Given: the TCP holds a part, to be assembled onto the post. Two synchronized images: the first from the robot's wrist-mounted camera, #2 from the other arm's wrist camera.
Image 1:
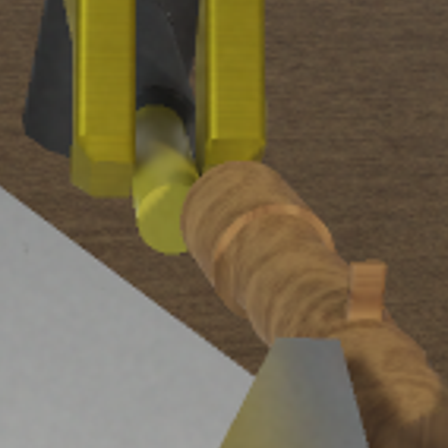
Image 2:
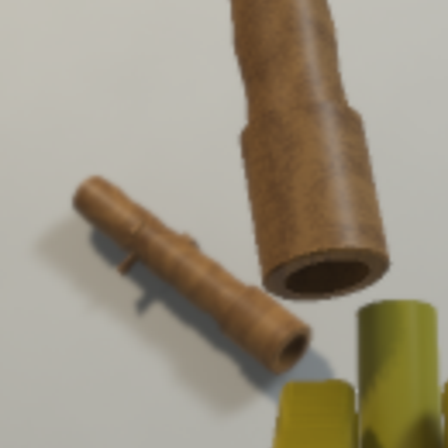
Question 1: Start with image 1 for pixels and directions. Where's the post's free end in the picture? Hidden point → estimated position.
(173, 219)
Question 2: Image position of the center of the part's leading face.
(236, 216)
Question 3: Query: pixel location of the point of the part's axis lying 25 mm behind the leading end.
(305, 303)
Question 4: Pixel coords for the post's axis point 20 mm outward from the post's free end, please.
(186, 280)
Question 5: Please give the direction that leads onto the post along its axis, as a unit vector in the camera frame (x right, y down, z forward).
[-0.03, -0.36, 0.93]
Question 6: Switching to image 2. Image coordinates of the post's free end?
(396, 312)
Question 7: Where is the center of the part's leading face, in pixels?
(327, 277)
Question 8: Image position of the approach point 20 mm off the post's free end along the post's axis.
(389, 108)
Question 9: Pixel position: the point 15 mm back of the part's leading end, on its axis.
(300, 128)
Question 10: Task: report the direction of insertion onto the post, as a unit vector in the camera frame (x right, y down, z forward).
[0.01, 0.93, -0.36]
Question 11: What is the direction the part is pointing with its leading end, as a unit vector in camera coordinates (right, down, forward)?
[0.16, 0.91, -0.39]
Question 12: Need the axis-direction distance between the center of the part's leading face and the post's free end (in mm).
3
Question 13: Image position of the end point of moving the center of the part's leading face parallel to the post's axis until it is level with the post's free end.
(327, 309)
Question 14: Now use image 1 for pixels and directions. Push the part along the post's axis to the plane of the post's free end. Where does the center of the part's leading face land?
(234, 208)
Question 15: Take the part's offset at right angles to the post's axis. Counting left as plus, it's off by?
-6 mm
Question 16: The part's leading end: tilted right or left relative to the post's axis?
left
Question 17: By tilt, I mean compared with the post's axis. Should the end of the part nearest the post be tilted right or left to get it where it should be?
right
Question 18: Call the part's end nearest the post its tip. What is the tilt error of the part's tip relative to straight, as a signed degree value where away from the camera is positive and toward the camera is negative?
-4°
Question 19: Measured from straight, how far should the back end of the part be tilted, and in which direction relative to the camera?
4°, toward the camera
